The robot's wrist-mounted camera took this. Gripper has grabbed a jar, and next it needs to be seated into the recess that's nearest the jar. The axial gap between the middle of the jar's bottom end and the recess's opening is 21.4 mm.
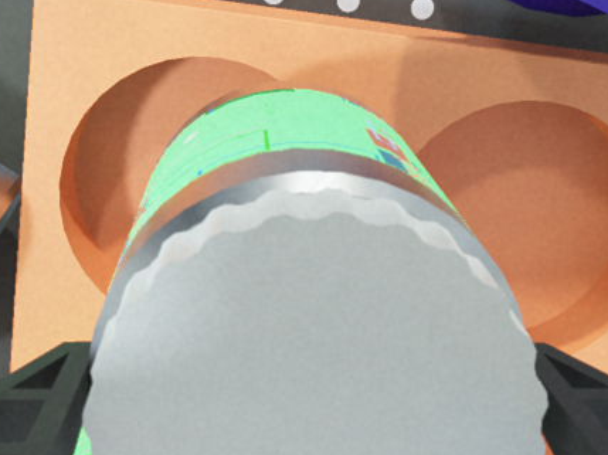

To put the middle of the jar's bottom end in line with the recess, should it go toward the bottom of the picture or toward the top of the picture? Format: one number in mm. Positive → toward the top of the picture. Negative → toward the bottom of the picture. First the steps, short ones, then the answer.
Leading end at (285, 220), recess at (201, 200)
Gap along the axis ≈ 21.4 mm
Pushed straight in, it lands at (282, 196)
Its miss has a component of 3.5 px toward the top of the picture
Scale that way ≈ 4.33 px/mm
Offset = 3.5 / 4.33 = 0.8 mm
Answer: -0.8

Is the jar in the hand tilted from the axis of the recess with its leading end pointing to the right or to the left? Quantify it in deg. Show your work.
Leading end at (285, 220)
50 mm back along its center line: (297, 300)
If it were straight, that would be at (297, 300)
The difference has a component of 0.0 px to the left
At about 6.17 px/mm, that's 0.0 / 6.17 = 0.0 mm
Its tail end leans asin(0.0 / 50) = 0° that way
Answer: 0 degrees

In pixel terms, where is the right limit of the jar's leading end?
(415, 219)

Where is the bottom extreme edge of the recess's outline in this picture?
(204, 333)

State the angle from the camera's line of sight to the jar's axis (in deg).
15
